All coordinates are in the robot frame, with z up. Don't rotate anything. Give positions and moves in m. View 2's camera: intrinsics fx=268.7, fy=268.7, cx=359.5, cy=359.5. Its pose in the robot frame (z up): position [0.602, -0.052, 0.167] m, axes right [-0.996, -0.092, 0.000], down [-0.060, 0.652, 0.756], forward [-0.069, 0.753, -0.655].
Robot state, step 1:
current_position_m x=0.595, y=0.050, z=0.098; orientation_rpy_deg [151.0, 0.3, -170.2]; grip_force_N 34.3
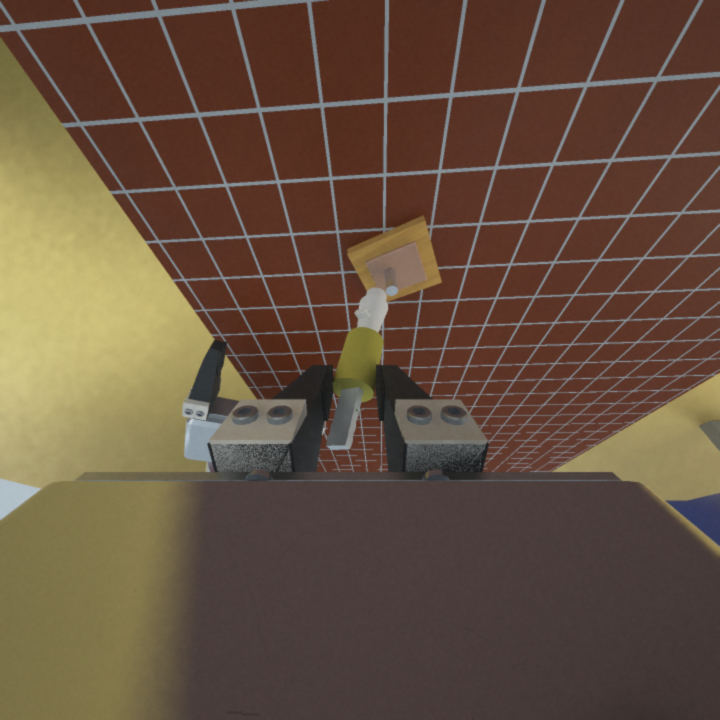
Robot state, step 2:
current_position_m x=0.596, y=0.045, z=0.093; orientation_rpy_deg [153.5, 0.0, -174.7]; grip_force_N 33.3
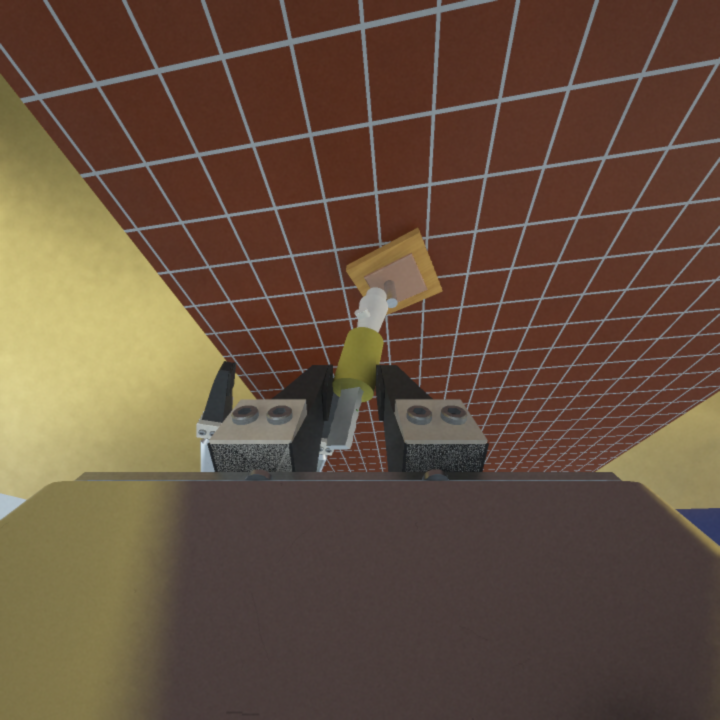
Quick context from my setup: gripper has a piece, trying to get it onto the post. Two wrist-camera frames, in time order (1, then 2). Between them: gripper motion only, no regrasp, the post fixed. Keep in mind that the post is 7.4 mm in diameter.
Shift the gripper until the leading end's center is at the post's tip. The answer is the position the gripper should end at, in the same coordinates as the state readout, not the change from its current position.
x=0.586, y=0.051, z=0.091

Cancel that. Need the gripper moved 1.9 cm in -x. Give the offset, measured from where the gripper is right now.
x=-0.019, y=0.000, z=0.000
